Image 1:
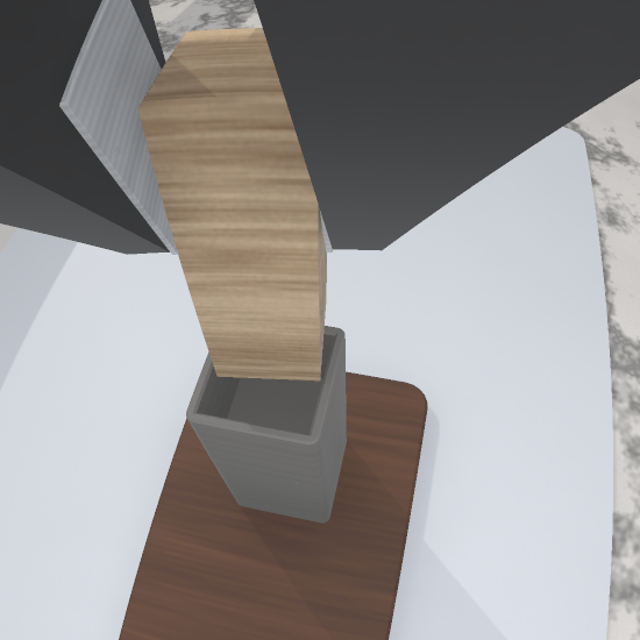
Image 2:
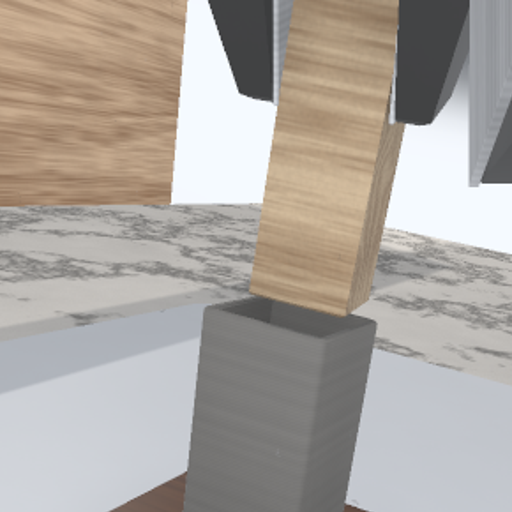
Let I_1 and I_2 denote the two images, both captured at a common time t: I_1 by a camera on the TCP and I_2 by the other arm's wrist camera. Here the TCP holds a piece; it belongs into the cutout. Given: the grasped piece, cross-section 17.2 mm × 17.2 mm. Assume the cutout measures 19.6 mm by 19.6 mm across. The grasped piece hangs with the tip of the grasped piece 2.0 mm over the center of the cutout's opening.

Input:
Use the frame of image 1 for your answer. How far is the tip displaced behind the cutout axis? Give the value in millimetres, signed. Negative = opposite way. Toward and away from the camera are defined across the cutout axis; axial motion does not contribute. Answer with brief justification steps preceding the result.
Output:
Image 1: tip at (273, 337), cutout at (266, 371)
Image 2: tip at (311, 298), cutout at (294, 314)
Let g be the gap along the axis, d the offset away from image 1's camera, and s the offset to the right in image 1
s ≈ 2.5 mm
In image 1 it looks 5.5 mm out along the axis: 0.54 g + 0.84 d - 0.02 s = 5.5
In image 2 it looks 3.1 mm out along the axis: 0.98 g + 0.22 d = 3.1
Solving: g = 2.0 mm, d = 5.3 mm
So: 5.3

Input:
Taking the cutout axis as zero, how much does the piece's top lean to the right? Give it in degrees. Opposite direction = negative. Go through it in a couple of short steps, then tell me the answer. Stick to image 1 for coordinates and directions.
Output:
Tip at (273, 337)
50 mm back along its center line: (243, 73)
If it were straight, that would be at (227, 72)
The difference has a component of 15.1 px to the right
At about 9.53 px/mm, that's 15.1 / 9.53 = 1.6 mm
Its top leans asin(1.6 / 50) = 2° that way, so its tip points to the left
So: 2

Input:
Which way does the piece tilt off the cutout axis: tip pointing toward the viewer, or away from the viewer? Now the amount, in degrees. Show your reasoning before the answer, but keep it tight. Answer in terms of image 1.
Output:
Tip at (273, 337)
50 mm back along its center line: (243, 73)
If it were straight, that would be at (227, 72)
The difference has a component of 3.8 px toward the viewer
At about 3.98 px/mm, that's 3.8 / 3.98 = 1.0 mm
Its top leans asin(1.0 / 50) = 1° that way, so its tip points away from the viewer
So: away, 1 deg

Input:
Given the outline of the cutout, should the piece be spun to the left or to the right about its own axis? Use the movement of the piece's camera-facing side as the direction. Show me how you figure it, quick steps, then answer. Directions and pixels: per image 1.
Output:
Across its tip, its midline runs from (228, 335) to (320, 339)
Matched to the cutout, that would run from (229, 329) to (319, 345)
So it's rolled about 9° to the right
So: left
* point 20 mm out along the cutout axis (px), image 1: (248, 297)
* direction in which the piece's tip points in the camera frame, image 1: [-0.07, 0.44, 0.90]
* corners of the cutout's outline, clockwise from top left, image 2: (215, 307), (273, 295), (367, 320), (319, 336)
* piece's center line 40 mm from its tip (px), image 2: (355, 57)
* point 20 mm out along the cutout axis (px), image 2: (311, 195)
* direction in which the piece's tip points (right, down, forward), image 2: [-0.20, 0.91, 0.35]
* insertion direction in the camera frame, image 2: [-0.17, 0.93, 0.34]
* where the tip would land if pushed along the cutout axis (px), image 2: (309, 309)
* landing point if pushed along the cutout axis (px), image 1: (275, 343)

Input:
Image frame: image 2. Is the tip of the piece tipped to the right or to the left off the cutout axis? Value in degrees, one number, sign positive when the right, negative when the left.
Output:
-2

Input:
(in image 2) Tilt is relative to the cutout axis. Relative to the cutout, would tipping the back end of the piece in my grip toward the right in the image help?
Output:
No
